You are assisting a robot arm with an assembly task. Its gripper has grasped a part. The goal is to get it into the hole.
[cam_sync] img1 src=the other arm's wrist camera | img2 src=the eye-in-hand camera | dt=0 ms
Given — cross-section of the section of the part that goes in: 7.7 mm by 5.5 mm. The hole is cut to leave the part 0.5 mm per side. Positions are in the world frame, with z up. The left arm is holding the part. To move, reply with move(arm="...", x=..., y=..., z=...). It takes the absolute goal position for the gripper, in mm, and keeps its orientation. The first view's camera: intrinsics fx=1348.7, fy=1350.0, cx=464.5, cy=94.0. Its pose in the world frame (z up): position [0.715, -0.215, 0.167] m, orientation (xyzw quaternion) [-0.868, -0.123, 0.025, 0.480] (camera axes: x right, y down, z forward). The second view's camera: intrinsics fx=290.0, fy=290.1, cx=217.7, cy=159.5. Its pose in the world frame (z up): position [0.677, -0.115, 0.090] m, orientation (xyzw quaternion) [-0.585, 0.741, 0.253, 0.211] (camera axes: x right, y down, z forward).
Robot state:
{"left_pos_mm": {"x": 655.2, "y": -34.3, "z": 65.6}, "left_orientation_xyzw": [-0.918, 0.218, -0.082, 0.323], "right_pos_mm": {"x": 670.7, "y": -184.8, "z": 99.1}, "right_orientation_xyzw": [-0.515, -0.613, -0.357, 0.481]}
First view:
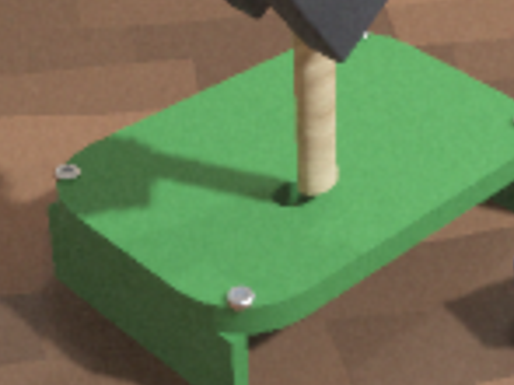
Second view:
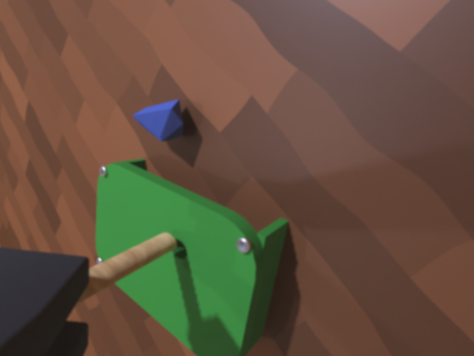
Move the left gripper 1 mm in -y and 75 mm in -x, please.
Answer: move(arm="left", x=580.2, y=-35.3, z=65.6)
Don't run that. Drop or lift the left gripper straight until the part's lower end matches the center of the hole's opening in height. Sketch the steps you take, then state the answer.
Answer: Now at {"x": 655.2, "y": -34.3, "z": 65.6}
Move by {"x": 0.0, "y": 0.0, "z": -3.5}
x: 655.2 + 0.0 = 655.2
y: -34.3 + 0.0 = -34.3
z: 65.6 - 3.5 = 62.1
=> move(arm="left", x=655.2, y=-34.3, z=62.1)
